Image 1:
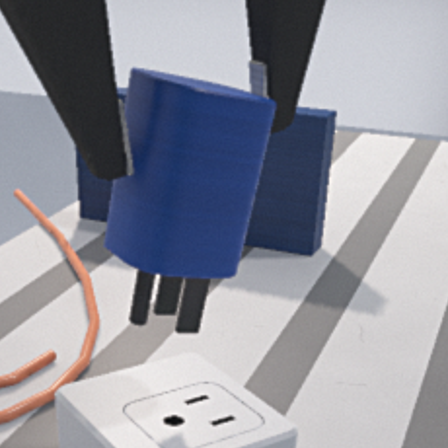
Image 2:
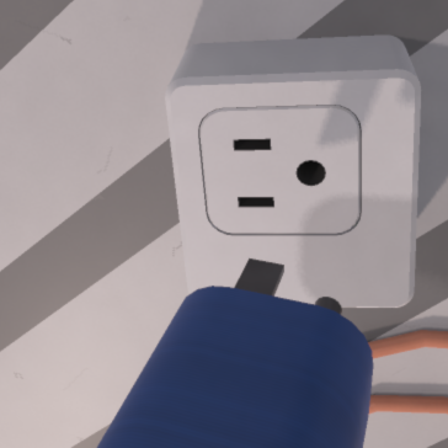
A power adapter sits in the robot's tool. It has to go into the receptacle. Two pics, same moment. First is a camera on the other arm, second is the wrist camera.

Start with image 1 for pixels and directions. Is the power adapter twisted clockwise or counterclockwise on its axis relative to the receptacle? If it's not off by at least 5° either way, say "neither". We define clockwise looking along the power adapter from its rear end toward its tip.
neither
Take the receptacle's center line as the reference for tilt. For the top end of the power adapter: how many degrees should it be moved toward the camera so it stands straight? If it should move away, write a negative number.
+6°
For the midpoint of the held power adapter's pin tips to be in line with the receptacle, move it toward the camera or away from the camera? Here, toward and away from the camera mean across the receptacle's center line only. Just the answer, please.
Toward
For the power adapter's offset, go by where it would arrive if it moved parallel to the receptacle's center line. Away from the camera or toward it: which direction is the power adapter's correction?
Toward the camera.
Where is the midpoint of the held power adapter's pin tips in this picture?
(157, 323)
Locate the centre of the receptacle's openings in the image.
(193, 414)
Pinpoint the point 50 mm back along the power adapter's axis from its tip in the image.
(197, 115)
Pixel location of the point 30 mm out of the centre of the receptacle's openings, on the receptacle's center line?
(195, 307)
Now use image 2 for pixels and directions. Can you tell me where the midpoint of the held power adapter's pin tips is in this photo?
(295, 299)
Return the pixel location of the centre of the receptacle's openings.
(280, 173)
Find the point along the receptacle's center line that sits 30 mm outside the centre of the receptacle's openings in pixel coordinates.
(274, 264)
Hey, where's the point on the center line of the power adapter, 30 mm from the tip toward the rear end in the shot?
(246, 431)
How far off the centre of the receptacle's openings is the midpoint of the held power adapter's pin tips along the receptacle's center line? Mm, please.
20.9 mm
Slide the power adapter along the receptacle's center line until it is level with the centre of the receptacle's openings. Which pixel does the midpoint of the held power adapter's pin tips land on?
(296, 233)
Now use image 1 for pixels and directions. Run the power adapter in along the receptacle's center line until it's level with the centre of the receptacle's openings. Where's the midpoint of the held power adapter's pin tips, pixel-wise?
(158, 395)
